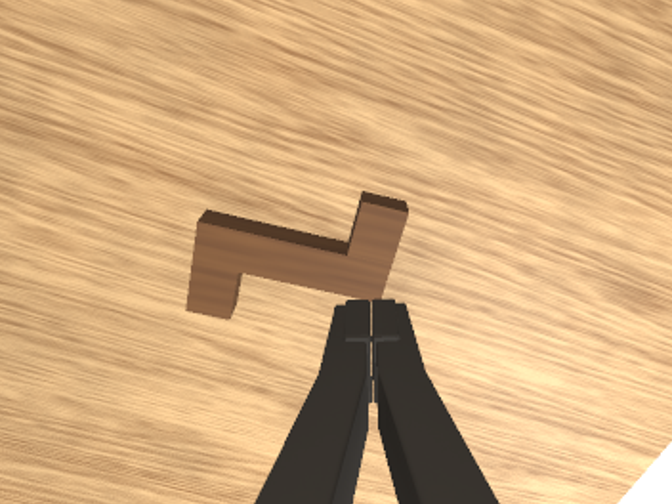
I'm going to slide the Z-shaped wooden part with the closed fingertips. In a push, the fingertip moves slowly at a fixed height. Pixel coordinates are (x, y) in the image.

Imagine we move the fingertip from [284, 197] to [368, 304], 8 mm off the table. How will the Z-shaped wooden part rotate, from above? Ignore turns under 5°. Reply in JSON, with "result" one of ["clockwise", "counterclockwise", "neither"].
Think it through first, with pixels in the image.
In the image, it goes mostly down.
The center of mass is at [294, 257].
The push's line passes right of the center of mass.
Pushing down, right of the center of mass, turns it clockwise.
Answer: {"result": "clockwise"}
